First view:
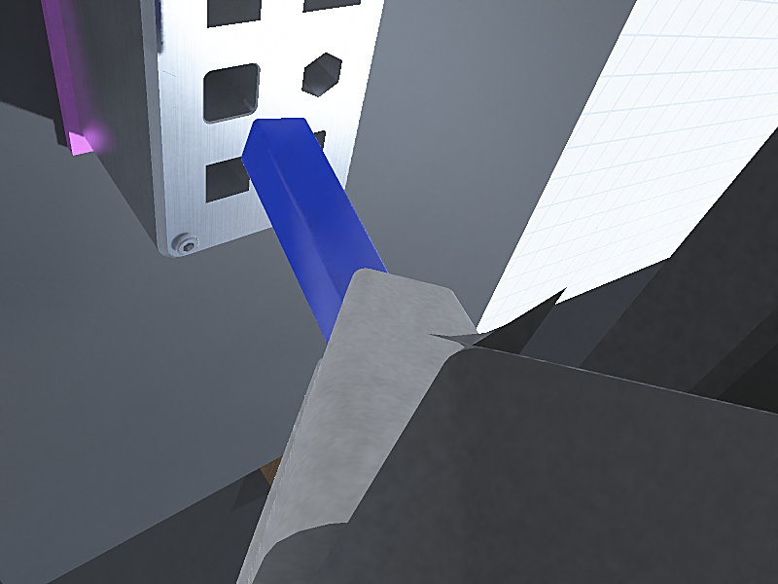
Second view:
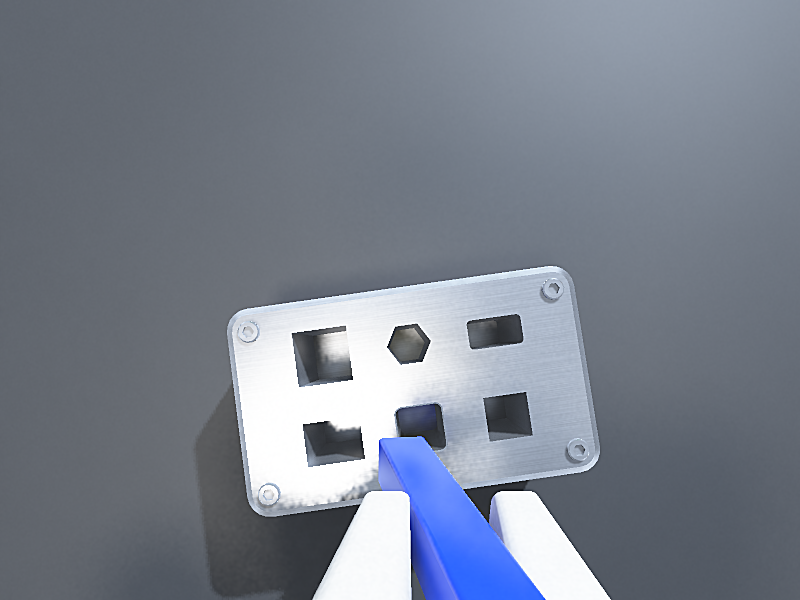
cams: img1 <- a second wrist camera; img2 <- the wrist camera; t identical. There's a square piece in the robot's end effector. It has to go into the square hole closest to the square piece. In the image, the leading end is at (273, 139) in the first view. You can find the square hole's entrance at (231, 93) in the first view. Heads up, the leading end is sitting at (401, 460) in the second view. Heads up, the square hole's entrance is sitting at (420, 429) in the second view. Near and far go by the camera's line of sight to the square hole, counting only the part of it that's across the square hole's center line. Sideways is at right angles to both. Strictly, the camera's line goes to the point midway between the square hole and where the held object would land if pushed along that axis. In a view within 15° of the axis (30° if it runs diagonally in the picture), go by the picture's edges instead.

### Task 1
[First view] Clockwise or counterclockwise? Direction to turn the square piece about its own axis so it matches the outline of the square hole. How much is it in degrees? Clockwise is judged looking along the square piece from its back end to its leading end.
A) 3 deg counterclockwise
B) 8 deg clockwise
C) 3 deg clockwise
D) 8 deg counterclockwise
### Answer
D
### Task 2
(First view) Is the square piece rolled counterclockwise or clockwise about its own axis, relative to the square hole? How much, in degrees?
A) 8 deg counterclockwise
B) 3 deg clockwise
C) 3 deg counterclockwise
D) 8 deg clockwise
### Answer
D
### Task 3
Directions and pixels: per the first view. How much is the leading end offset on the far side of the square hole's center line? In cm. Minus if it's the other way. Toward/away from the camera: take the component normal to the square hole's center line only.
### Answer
-0.58
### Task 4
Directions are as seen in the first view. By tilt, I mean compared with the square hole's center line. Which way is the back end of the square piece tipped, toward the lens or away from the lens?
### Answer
Away from the lens
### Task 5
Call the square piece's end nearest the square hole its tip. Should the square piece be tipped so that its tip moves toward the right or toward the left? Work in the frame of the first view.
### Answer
Its tip should move toward the left.
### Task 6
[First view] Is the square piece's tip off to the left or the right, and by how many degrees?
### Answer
The right, 11°
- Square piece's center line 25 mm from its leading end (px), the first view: (335, 264)
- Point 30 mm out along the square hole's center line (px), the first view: (321, 198)
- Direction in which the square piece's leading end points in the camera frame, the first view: [-0.43, -0.81, 0.40]
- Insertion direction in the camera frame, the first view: [-0.58, -0.69, 0.43]
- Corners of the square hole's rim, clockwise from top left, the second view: (394, 409), (440, 402), (447, 449), (401, 455)
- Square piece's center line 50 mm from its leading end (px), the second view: (464, 572)
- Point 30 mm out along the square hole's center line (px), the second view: (425, 448)
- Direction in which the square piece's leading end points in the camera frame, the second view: [-0.16, -0.05, 0.99]
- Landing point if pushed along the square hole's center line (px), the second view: (401, 446)
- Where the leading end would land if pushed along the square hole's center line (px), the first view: (216, 72)
